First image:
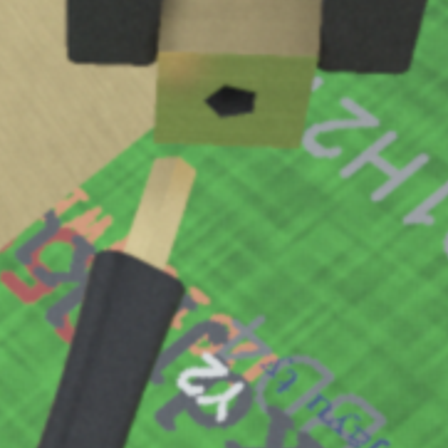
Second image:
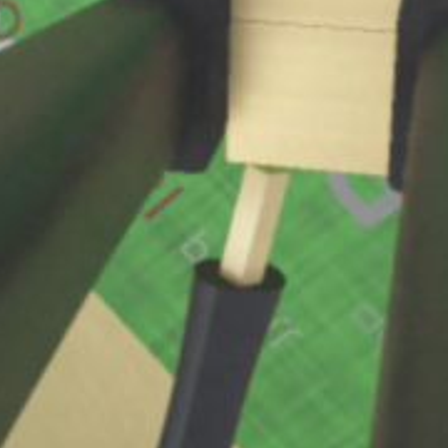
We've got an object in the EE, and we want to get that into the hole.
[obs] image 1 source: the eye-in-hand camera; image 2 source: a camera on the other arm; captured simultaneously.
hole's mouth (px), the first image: (231, 101)
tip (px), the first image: (174, 168)
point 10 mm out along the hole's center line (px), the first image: (225, 178)
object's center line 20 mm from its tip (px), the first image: (124, 319)
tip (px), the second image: (268, 164)
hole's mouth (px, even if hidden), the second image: (316, 135)
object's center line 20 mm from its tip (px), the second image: (229, 316)
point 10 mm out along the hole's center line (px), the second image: (313, 220)
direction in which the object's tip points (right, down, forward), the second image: [0.22, -0.92, -0.32]
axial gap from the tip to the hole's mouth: 6.0 mm
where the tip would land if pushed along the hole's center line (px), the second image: (270, 115)
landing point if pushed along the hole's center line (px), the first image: (178, 123)
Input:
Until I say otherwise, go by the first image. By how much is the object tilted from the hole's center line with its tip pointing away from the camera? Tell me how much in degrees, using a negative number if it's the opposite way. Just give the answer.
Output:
-0.5
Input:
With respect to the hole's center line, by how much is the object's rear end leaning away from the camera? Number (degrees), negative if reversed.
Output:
0.5
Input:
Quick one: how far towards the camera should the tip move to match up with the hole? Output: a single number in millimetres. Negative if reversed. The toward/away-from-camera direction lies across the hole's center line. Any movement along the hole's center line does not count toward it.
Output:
4.3
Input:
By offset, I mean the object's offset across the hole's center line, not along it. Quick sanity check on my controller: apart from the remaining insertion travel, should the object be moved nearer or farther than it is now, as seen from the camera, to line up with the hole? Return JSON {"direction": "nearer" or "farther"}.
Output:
{"direction": "nearer"}
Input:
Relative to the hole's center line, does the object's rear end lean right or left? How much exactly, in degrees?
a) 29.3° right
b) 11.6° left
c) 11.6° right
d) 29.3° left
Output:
b
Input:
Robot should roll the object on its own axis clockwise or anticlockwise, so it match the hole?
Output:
anticlockwise
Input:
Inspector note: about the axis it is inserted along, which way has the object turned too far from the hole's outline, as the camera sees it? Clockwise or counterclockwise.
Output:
clockwise
